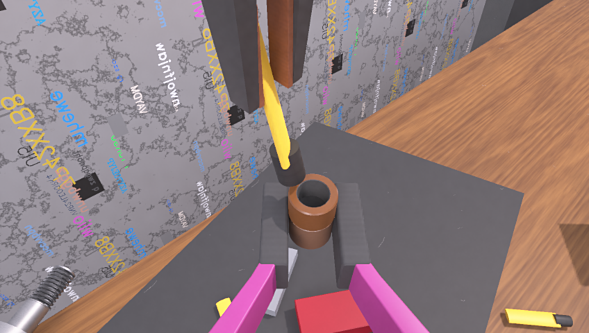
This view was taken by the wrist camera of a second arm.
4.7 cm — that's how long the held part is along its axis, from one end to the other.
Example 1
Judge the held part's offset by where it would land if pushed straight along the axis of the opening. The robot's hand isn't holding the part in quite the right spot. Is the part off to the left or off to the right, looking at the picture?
It's off to the left.

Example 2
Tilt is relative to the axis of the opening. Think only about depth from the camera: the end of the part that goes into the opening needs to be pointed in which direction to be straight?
Away from the camera

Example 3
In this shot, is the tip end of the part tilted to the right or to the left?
It's tilted to the right.

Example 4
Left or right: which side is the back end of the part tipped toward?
Left

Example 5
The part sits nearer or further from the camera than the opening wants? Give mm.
Further, 4.1 mm.
